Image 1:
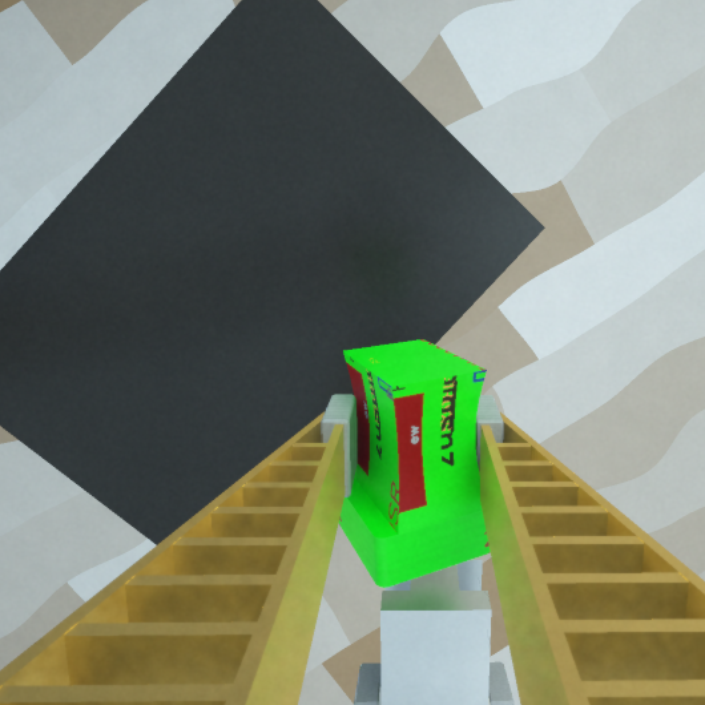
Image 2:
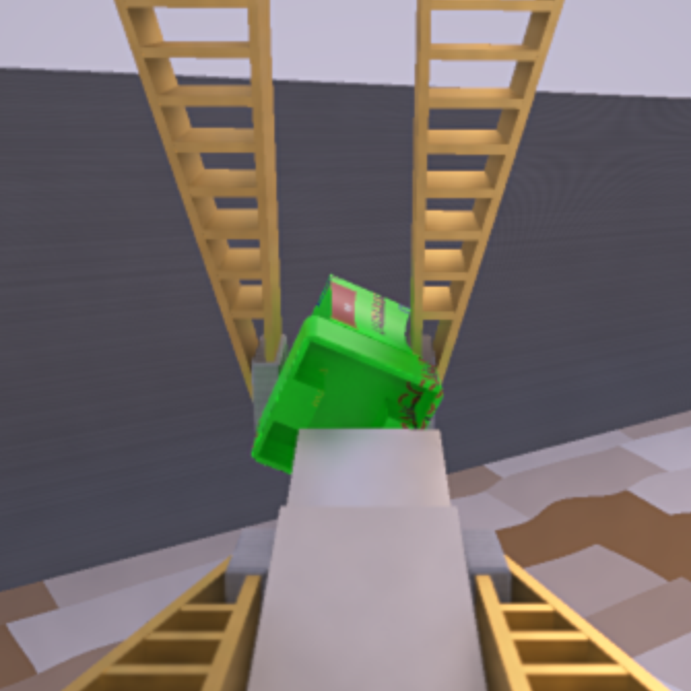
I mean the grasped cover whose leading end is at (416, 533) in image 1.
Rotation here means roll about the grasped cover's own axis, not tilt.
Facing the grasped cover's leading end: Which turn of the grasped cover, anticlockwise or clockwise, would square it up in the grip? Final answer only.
Anticlockwise

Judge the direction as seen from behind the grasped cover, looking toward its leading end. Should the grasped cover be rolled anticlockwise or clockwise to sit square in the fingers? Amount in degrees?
Clockwise, 25 degrees

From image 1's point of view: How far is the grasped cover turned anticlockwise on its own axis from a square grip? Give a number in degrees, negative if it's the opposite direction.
+25

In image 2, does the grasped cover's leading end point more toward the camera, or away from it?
Toward
